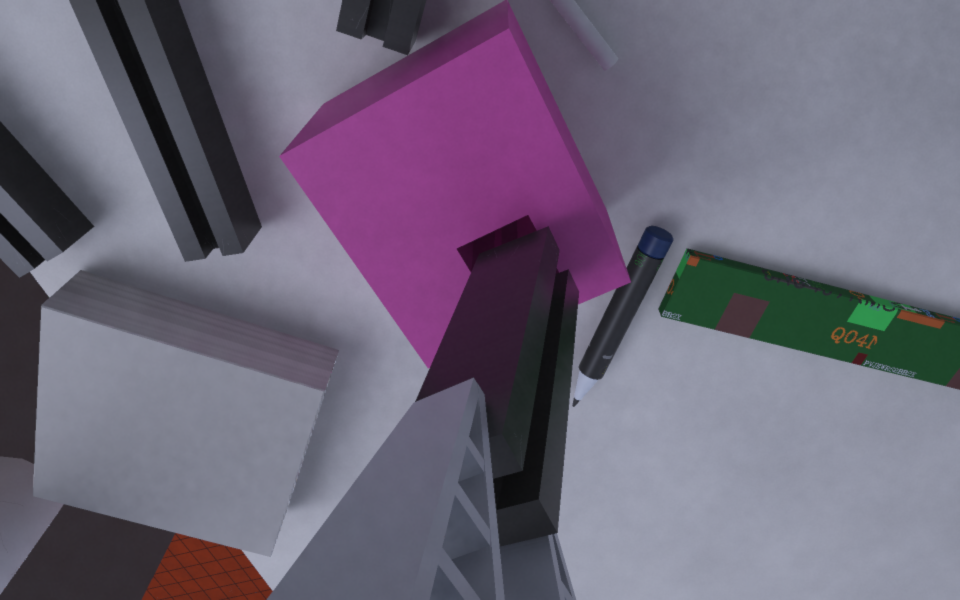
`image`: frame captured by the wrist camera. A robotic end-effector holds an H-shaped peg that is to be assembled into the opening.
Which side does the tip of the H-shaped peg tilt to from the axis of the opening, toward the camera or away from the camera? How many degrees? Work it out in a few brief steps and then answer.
If it were straight, the H-shaped peg would be seen about 29° from end-on
It's seen about 25° from end-on
Its back end leans 29 - 25 = 4° toward the camera, so its tip points away from the camera
Answer: Away, 4 degrees
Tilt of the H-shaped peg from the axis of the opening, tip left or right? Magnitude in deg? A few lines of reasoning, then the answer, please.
Tip at (529, 272)
50 mm back along its center line: (510, 348)
If it were straight, that would be at (535, 360)
The difference has a component of 25.2 px left
At about 3.69 px/mm, that's 25.2 / 3.69 = 6.8 mm
Its back end leans asin(6.8 / 50) = 8° that way, so its tip points right
Answer: Right, 8 degrees
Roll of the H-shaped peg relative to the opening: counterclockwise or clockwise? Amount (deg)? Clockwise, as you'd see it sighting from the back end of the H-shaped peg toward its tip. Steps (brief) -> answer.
Across its tip, its midline runs from (495, 285) to (564, 259)
Matched to the opening, that would run from (495, 286) to (563, 258)
So it's rolled about 1° clockwise
Answer: Clockwise, 1 degree
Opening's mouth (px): (509, 263)
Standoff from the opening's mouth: 6.5 mm
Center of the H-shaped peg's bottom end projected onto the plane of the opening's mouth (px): (528, 263)
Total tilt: 9 degrees
